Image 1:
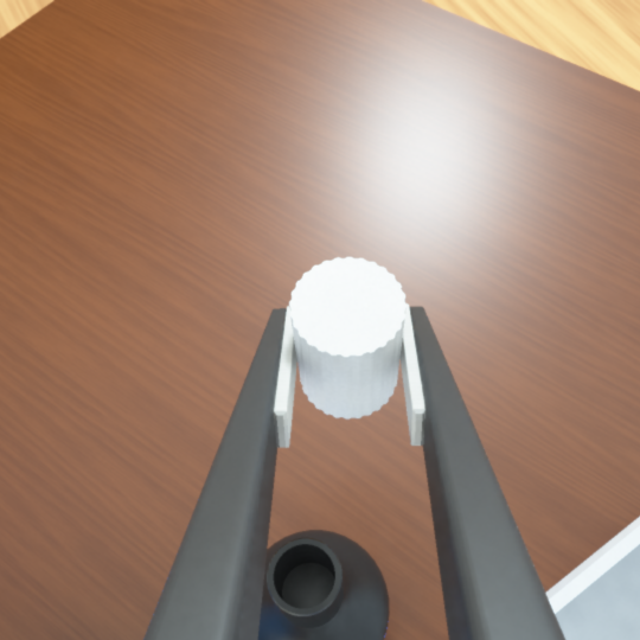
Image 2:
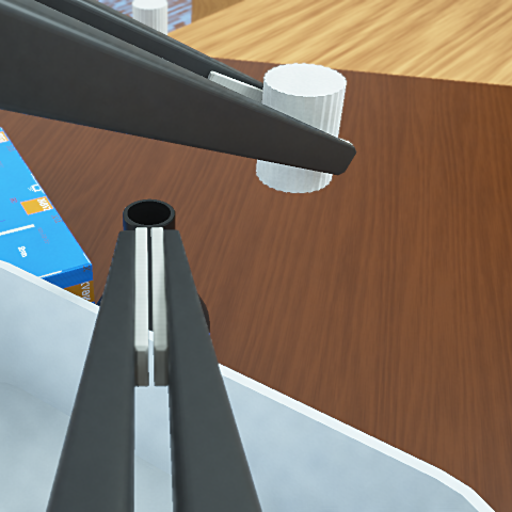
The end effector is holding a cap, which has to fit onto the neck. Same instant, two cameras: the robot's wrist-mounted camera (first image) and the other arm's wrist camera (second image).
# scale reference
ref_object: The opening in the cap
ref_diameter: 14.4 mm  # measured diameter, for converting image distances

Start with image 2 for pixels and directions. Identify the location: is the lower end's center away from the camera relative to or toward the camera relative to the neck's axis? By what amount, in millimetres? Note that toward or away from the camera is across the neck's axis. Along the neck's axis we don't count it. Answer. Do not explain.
Away, 8 mm
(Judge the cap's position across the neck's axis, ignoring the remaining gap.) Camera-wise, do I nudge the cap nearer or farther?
nearer
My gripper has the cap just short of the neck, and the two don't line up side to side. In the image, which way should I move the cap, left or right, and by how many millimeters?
Left, 37 mm
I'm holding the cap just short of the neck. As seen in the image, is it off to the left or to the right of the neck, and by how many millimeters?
To the right, 37 mm
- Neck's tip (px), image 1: (304, 575)
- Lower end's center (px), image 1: (348, 373)
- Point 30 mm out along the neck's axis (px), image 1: (290, 537)
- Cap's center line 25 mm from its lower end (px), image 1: (347, 306)
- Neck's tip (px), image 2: (149, 212)
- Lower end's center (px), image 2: (293, 173)
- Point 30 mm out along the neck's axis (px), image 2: (147, 106)
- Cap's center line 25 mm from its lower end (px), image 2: (304, 82)
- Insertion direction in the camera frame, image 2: [0.01, 0.79, 0.61]
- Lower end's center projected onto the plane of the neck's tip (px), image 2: (290, 202)
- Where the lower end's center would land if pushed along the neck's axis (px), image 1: (349, 392)
